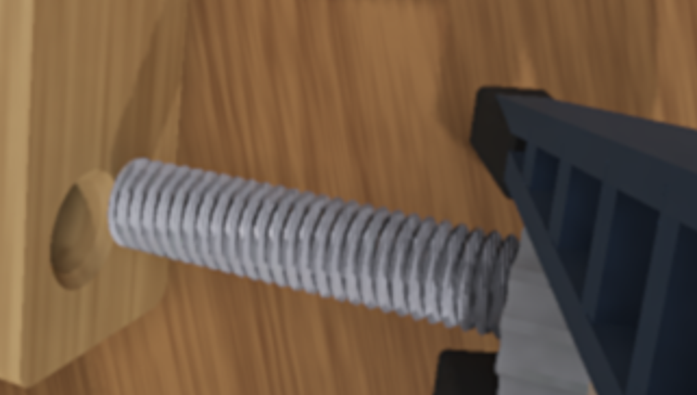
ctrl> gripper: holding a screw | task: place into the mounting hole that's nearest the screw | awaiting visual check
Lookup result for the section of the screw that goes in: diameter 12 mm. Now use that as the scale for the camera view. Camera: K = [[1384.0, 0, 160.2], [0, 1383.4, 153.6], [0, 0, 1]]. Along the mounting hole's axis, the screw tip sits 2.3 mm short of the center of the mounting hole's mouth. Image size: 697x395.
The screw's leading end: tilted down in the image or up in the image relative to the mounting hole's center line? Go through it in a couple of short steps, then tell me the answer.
Leading end at (131, 201)
50 mm back along its center line: (512, 287)
If it were straight, that would be at (513, 305)
The difference has a component of 16.0 px up in the image
At about 9.03 px/mm, that's 16.0 / 9.03 = 1.8 mm
Its tail end leans asin(1.8 / 50) = 2° that way, so its leading end points down in the image
=> Down
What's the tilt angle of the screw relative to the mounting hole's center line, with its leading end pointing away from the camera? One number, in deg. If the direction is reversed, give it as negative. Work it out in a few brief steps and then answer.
If it were straight, the screw would be seen about 62° from end-on
It's seen about 59° from end-on
Its tail end leans 62 - 59 = 3° towards the camera, so its leading end points away from the camera
=> 3
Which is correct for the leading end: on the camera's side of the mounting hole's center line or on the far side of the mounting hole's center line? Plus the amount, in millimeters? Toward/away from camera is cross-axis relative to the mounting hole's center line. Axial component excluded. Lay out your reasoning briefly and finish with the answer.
Leading end at (131, 201), mounting hole at (85, 230)
Gap along the axis ≈ 2.3 mm
Pushed straight in, it lands at (116, 197)
Its miss has a component of 20.4 px away from the camera
Scale that way ≈ 3.87 px/mm
Offset = 20.4 / 3.87 = 5.3 mm
=> Far side, 5.3 mm
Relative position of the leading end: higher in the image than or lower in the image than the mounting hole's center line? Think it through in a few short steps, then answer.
Leading end at (131, 201), mounting hole at (85, 230)
Gap along the axis ≈ 2.3 mm
Pushed straight in, it lands at (116, 197)
Its miss has a component of 39.7 px up in the image
Scale that way ≈ 7.88 px/mm
Offset = 39.7 / 7.88 = 5.0 mm
=> Higher
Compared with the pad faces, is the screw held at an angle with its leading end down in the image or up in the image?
Down
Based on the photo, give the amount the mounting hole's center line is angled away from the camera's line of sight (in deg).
60 degrees
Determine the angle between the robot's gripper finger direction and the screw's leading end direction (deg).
59 degrees
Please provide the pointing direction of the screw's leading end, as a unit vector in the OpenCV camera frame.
[-0.85, -0.17, 0.50]
